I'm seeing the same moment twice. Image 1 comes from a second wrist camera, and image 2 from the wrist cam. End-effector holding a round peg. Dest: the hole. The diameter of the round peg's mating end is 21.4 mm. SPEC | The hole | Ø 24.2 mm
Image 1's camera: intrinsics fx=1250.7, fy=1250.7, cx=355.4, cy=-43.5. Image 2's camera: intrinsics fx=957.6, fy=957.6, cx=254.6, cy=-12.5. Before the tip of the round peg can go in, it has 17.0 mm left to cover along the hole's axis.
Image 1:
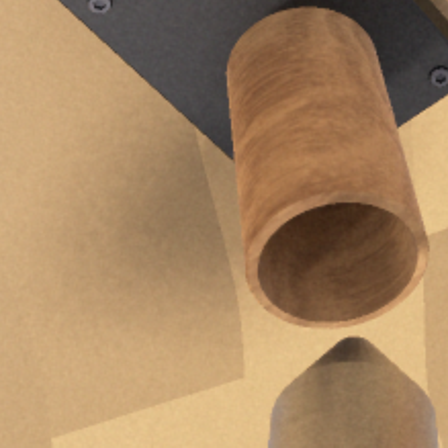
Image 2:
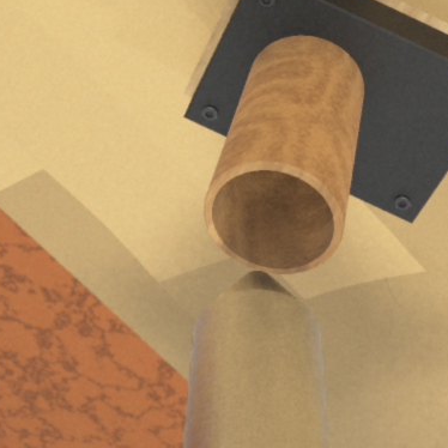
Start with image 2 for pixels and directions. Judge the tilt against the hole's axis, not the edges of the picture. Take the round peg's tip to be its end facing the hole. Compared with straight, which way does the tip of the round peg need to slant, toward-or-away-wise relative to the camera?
Toward the camera
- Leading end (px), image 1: x=354, y=352
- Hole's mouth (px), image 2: x=272, y=220
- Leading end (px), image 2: x=257, y=282
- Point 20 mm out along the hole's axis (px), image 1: x=358, y=369
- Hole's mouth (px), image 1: x=338, y=264
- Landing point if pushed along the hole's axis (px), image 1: x=338, y=264
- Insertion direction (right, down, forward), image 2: [0.18, -0.44, 0.88]
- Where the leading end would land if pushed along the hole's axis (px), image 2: x=272, y=220
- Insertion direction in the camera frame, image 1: [-0.14, -0.50, 0.85]
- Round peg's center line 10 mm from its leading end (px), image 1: x=353, y=407
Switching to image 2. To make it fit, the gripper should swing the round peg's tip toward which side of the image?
Right
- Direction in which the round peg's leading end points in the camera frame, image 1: [0.01, -0.44, 0.90]
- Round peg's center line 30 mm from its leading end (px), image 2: x=256, y=425
